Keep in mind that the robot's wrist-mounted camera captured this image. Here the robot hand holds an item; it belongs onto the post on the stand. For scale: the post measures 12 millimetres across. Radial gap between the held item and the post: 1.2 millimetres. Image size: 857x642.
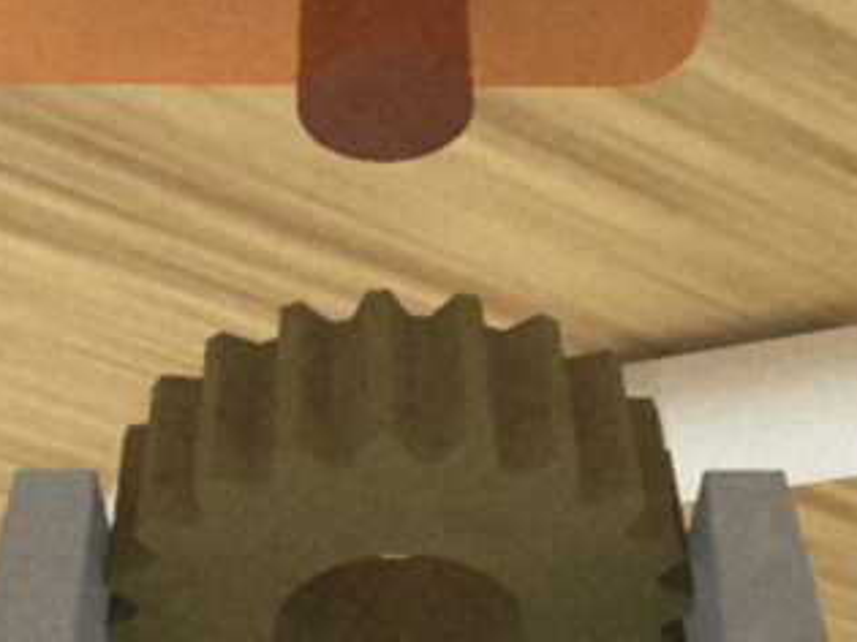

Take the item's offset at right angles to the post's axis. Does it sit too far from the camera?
Yes.
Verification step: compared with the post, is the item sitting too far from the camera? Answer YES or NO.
YES
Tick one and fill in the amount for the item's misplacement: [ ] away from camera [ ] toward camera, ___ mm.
Away from camera, 9 mm
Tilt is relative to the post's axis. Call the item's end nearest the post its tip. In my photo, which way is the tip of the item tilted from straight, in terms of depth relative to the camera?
Away from the camera
